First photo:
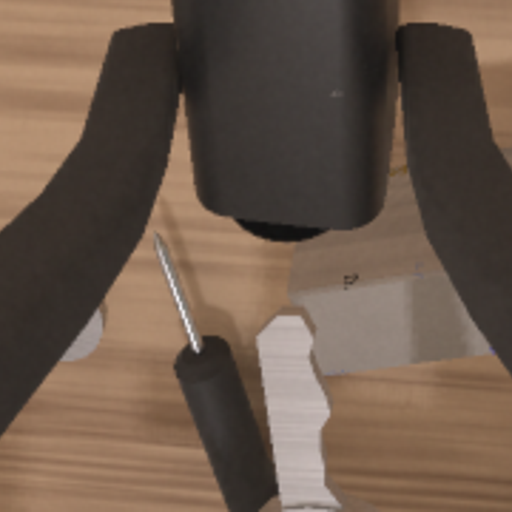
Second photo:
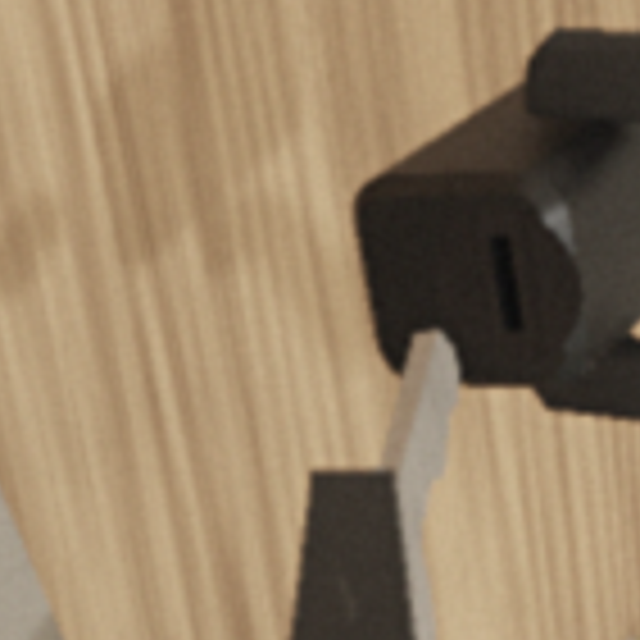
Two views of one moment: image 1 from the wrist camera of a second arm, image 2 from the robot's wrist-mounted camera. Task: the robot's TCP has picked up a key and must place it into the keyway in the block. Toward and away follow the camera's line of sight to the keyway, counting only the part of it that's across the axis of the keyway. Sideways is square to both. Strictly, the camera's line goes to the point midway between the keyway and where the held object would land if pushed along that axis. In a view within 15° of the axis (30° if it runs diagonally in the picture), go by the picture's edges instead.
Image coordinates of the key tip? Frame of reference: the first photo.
[291, 310]

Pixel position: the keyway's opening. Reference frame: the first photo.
[289, 185]

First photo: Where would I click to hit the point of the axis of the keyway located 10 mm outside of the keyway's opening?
[292, 242]

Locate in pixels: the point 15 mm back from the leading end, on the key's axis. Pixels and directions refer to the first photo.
[306, 419]

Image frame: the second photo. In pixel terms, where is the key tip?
[444, 361]

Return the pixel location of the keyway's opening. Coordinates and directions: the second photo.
[506, 284]

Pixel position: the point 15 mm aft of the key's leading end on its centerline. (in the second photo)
[419, 455]

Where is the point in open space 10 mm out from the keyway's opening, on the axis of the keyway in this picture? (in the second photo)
[455, 324]

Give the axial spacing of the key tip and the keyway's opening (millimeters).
18.2

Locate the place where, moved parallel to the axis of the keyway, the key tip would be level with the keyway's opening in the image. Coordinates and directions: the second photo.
[539, 285]

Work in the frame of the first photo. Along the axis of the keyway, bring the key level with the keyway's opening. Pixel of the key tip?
[285, 209]

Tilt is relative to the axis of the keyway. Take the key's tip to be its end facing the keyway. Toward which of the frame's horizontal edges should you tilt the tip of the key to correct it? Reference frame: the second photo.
Toward the bottom edge

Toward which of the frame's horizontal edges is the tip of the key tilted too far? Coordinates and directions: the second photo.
Toward the top edge

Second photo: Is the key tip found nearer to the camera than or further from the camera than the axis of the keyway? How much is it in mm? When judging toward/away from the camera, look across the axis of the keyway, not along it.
2.6 mm nearer

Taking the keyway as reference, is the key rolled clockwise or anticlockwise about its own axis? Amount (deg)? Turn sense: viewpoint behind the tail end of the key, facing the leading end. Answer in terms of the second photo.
1° anticlockwise

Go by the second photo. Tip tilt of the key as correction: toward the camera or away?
As correction, the tip should be tilted 11° toward the camera.

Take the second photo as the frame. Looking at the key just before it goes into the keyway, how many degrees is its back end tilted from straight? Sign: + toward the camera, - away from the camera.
+11°

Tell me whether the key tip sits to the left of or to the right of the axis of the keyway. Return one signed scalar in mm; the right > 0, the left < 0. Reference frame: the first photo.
-0.6
